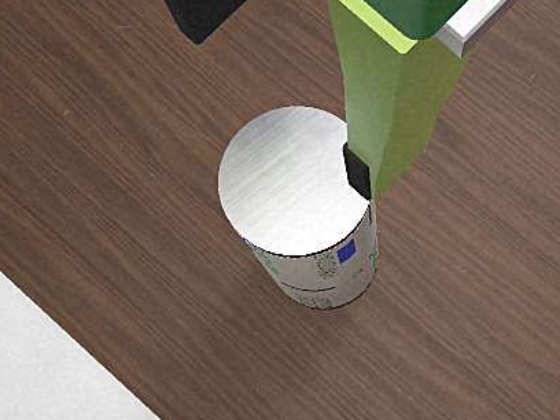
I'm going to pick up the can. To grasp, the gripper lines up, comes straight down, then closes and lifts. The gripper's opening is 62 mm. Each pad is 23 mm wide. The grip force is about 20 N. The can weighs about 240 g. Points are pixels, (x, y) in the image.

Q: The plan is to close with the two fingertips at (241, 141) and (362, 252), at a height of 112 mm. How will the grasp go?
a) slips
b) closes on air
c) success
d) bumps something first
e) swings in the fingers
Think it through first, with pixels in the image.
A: Way in: clear.
The fingers overlap it by 22 mm from their tips.
Width at the pads: 52 mm
Once gripped, the pads press on it head-on.
Weight: about 240 g
Center of mass: (312, 224), 1 mm horizontally from the middle of where it's gripped
The pads can hold that.
Answer: c
